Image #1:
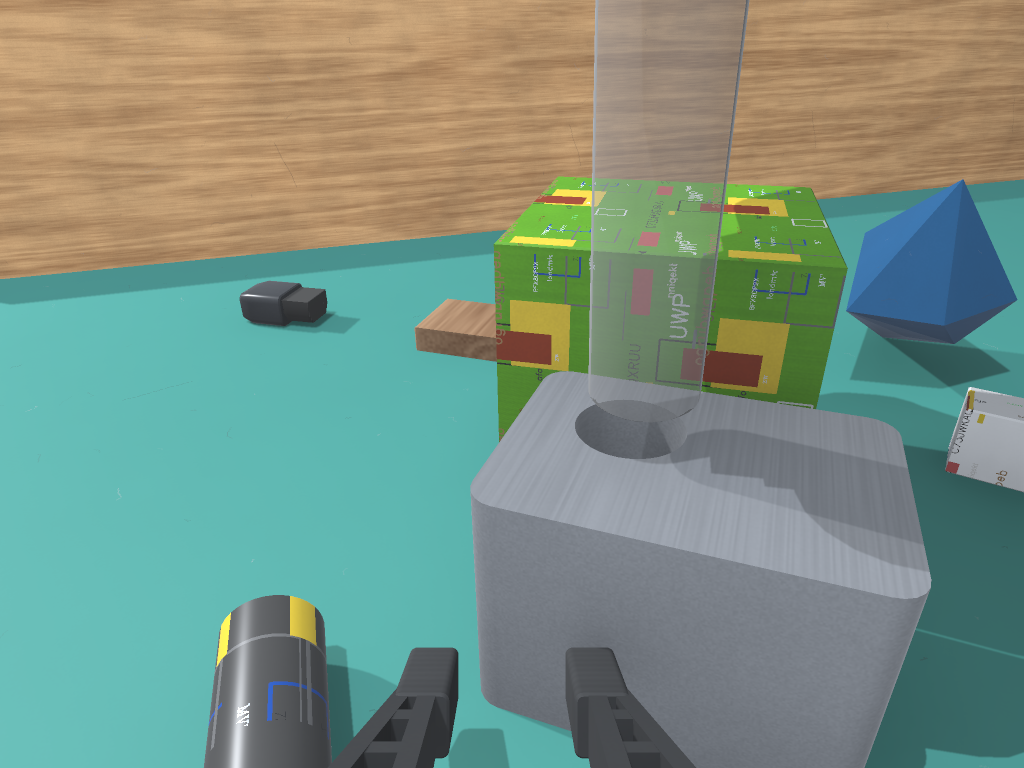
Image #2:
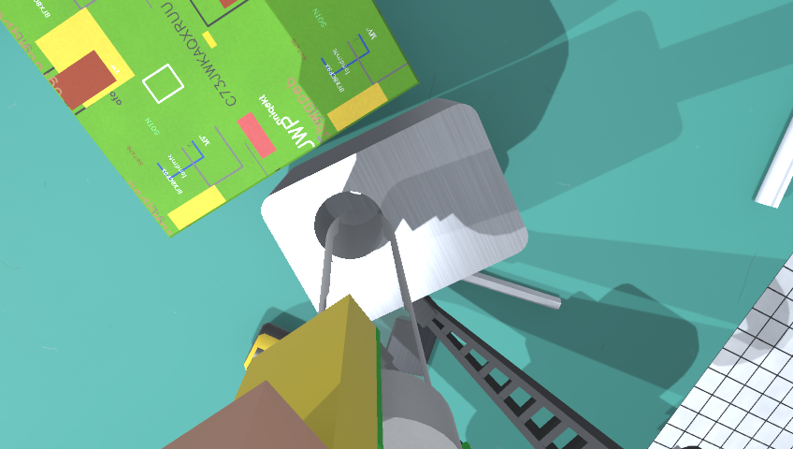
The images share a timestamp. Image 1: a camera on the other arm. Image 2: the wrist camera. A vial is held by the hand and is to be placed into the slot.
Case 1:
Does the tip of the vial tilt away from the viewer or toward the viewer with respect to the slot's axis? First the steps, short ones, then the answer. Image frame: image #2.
If it were straight, the vial would be seen about 18° from end-on
It's seen about 22° from end-on
Its back end leans 22 - 18 = 4° away from the viewer, so its tip points toward the viewer
Answer: Toward
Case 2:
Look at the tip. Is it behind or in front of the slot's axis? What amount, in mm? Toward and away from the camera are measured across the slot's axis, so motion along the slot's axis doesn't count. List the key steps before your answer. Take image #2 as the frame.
Image #2: tip at (361, 241), slot at (349, 225)
Image #1: tip at (643, 393), slot at (630, 427)
Let g be the gap along the axis, d the offset away from image #2's camera, and s the offset to the right in image #2
s ≈ 4.5 mm
In image #2 it looks 4.8 mm out along the axis: 0.28 g + 0.96 d - 0.04 s = 4.8
In image #1 it looks 7.9 mm out along the axis: 0.85 g - 0.4 d - 0.34 s = 7.9
Solving: g = 11.9 mm, d = 1.7 mm
Answer: Behind, 1.7 mm
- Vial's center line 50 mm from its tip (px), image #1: (659, 166)
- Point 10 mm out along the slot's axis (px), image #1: (633, 390)
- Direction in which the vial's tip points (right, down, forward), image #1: [0.04, 0.84, 0.54]
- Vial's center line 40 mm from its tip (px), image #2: (364, 295)
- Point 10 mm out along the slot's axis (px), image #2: (348, 233)
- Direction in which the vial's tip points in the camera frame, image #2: [-0.09, -0.34, 0.93]
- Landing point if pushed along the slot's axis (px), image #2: (361, 231)
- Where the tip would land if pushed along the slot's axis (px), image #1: (639, 437)
